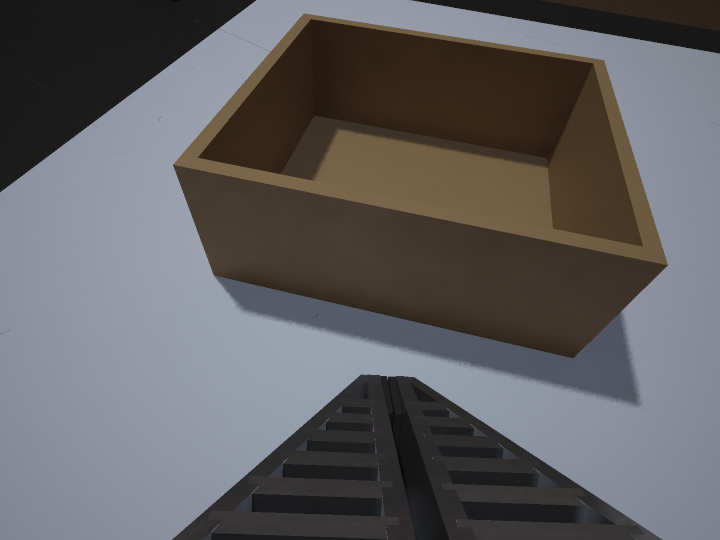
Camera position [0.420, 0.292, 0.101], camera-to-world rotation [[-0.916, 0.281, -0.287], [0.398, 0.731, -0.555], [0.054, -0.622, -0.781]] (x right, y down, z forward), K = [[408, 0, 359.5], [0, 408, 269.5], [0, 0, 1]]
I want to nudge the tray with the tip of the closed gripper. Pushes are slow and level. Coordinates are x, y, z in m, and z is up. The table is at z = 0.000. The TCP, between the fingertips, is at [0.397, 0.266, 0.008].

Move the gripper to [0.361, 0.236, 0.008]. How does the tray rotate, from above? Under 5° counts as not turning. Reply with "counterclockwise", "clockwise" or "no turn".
counterclockwise
